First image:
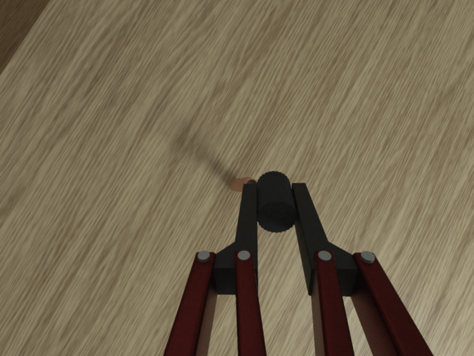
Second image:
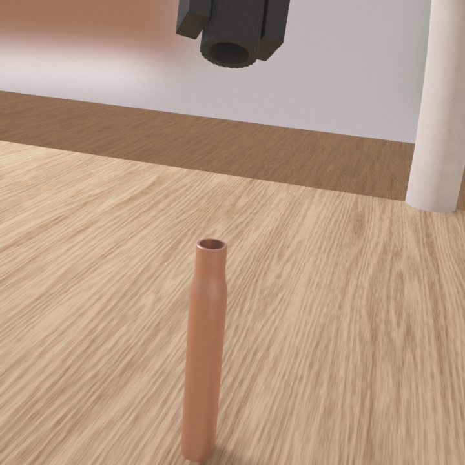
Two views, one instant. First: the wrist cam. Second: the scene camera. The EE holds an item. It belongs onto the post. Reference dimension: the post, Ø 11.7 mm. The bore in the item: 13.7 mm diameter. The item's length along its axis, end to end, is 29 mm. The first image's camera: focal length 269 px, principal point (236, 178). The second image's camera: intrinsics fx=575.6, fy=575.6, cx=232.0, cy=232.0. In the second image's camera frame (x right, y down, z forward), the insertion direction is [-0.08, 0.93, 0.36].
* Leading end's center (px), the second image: (228, 53)
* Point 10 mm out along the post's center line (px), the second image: (213, 219)
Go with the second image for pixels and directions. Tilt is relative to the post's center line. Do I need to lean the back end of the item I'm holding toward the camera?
Yes.
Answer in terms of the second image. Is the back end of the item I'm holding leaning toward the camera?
No.
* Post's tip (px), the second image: (211, 244)
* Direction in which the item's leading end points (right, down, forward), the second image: [-0.12, 0.97, -0.22]
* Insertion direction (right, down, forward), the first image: [-0.15, 0.02, 0.99]
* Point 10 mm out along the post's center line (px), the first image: (254, 185)
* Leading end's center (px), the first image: (273, 185)
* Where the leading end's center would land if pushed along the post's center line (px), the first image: (250, 185)
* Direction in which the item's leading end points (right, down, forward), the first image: [0.06, -0.51, 0.86]
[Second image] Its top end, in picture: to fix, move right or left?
left
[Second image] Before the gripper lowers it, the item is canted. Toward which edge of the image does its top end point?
Right
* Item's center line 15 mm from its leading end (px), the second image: (234, 13)
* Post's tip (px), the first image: (251, 185)
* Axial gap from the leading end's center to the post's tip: 68.9 mm
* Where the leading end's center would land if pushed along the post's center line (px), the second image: (215, 244)
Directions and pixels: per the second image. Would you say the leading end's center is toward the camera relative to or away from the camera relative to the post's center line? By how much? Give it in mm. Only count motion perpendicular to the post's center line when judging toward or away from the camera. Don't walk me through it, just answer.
Away, 0.2 mm
